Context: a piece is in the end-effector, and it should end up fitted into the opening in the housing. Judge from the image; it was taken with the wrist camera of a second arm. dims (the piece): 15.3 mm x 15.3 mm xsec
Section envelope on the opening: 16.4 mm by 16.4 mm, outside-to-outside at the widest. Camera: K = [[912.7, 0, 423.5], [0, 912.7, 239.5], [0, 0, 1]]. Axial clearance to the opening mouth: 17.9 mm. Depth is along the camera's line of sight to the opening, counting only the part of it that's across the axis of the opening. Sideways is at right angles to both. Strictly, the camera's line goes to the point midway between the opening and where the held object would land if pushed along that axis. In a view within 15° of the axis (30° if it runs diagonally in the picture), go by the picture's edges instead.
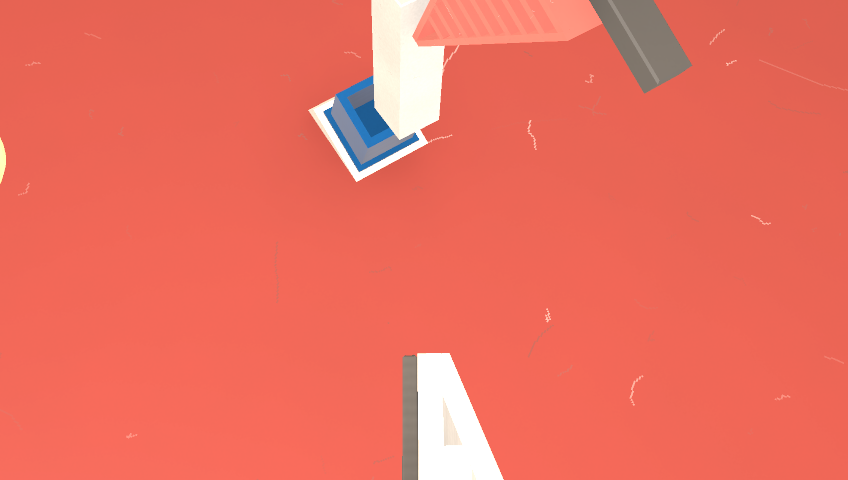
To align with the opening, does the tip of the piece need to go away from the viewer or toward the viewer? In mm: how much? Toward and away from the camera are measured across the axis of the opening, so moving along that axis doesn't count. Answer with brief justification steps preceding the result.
Leading end at (406, 114), opening at (379, 106)
Gap along the axis ≈ 17.9 mm
Pushed straight in, it lands at (398, 130)
Its miss has a component of 14.0 px toward the viewer
Scale that way ≈ 2.72 px/mm
Offset = 14.0 / 2.72 = 5.1 mm
So: away, 5.1 mm
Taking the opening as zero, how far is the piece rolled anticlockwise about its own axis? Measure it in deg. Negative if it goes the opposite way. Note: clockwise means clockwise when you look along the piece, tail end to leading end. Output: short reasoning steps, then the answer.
Across its leading end, its midline runs from (388, 123) to (424, 105)
Matched to the opening, that would run from (388, 123) to (424, 105)
So it's rolled about 0°
So: 0
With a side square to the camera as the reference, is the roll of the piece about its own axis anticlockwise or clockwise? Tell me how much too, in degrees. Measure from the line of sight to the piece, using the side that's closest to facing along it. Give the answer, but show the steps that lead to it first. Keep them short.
Across its leading end, its midline runs from (388, 123) to (424, 105)
Square to the camera, that would run from (384, 113) to (428, 114)
So it's rolled about 34° anticlockwise
So: anticlockwise, 34°
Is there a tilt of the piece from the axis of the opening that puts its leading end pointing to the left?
no
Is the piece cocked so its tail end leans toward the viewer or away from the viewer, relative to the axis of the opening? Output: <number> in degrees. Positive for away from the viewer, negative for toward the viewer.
+14
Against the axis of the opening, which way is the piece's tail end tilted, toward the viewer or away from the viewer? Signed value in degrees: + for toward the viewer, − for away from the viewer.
-14
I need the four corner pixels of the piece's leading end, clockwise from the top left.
(376, 108), (413, 90), (436, 120), (399, 139)
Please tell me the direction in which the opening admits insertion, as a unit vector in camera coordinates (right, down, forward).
[-0.18, 0.19, 0.97]
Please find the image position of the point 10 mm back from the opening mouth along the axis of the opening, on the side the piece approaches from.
(383, 96)
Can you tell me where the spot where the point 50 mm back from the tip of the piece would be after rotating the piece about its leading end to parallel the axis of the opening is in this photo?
(435, 56)
